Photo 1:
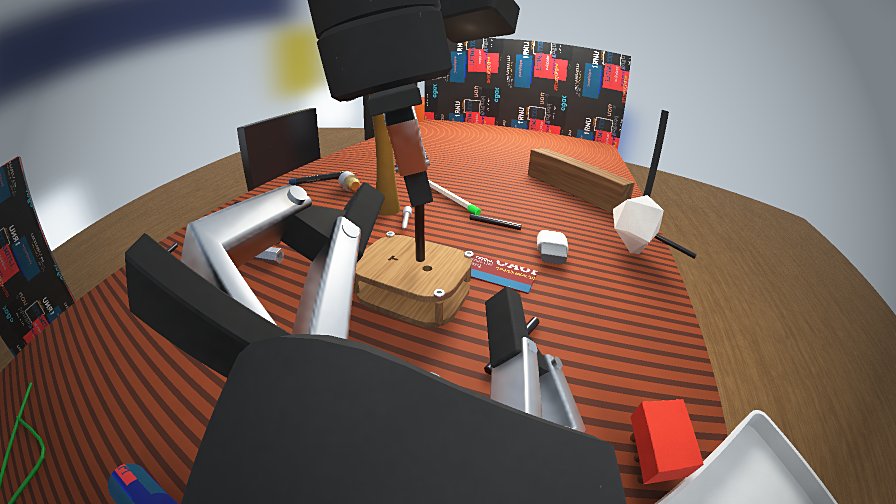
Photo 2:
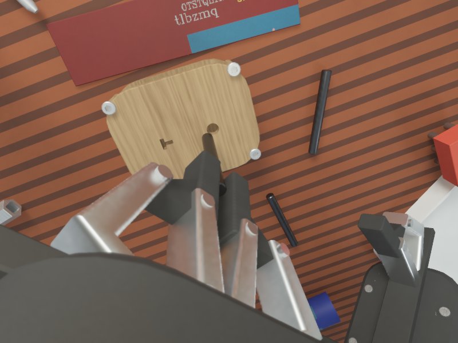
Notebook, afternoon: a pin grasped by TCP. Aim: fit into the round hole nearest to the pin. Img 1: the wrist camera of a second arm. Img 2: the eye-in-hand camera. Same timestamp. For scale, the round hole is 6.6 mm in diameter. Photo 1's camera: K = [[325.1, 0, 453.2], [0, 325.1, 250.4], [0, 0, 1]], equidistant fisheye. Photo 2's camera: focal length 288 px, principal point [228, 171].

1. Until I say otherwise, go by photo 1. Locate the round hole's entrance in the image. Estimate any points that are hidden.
[427, 268]
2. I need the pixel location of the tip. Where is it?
[420, 259]
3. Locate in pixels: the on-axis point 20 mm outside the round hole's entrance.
[426, 241]
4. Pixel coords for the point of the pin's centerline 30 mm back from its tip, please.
[419, 217]
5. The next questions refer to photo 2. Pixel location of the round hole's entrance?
[212, 129]
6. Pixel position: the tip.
[207, 138]
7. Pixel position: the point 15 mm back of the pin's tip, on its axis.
[209, 149]
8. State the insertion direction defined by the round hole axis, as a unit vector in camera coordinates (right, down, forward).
[-0.13, -0.45, 0.89]
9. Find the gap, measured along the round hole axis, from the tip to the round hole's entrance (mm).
6 mm
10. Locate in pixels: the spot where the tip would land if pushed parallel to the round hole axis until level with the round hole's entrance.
[206, 134]
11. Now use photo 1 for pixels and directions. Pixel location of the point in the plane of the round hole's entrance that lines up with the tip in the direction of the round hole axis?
[420, 268]
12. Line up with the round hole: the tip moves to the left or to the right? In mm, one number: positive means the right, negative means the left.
4
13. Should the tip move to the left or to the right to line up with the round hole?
Right
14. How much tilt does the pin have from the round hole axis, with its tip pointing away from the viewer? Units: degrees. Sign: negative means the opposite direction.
1
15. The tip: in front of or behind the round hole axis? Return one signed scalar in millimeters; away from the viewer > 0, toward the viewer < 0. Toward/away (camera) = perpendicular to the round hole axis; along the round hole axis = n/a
1
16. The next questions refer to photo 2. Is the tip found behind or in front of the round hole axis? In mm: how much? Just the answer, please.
Behind, 2 mm
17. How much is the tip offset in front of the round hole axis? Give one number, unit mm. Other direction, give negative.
-2
